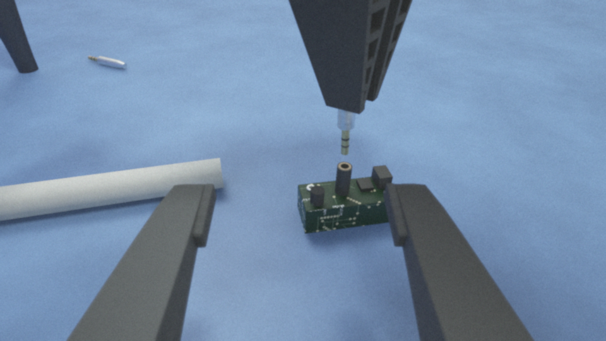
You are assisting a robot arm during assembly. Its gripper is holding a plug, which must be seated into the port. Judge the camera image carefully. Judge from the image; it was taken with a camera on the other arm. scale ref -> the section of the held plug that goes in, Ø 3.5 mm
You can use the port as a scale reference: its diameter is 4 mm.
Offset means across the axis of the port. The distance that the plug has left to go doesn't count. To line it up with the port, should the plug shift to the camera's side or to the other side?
the other side
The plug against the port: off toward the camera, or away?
toward the camera
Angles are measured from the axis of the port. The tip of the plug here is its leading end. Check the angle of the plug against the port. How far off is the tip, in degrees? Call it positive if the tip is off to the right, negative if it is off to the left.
+3°
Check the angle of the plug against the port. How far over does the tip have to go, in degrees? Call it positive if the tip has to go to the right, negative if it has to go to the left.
-3°
